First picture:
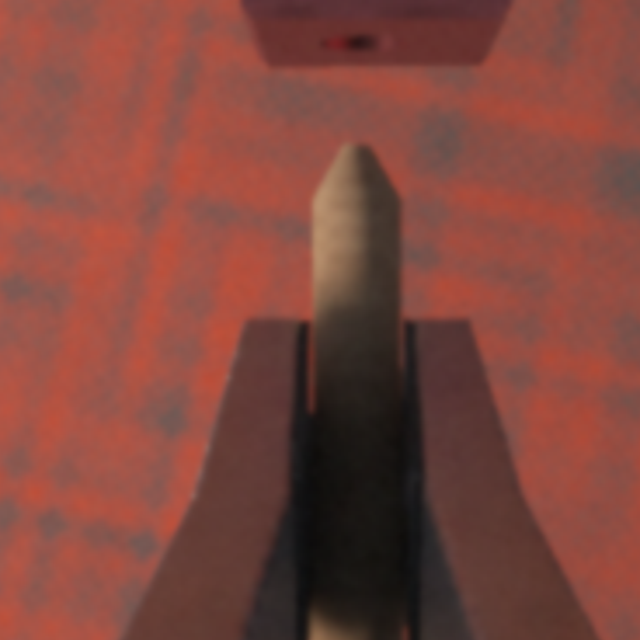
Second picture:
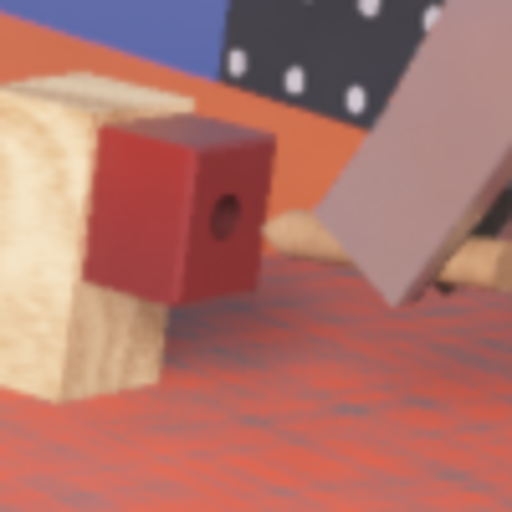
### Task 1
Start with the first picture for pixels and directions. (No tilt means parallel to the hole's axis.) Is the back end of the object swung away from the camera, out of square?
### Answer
No
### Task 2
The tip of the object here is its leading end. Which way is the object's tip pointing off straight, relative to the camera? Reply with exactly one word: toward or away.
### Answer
away
